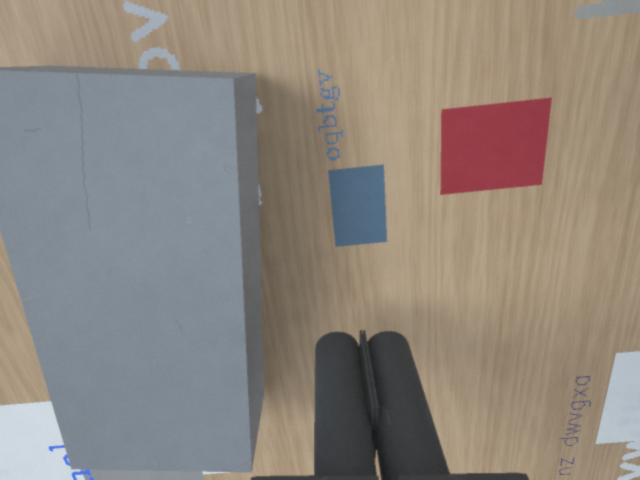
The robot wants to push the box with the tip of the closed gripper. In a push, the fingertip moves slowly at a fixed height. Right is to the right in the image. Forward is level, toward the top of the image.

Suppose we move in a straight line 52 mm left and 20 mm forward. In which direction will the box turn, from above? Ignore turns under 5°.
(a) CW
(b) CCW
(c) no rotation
c
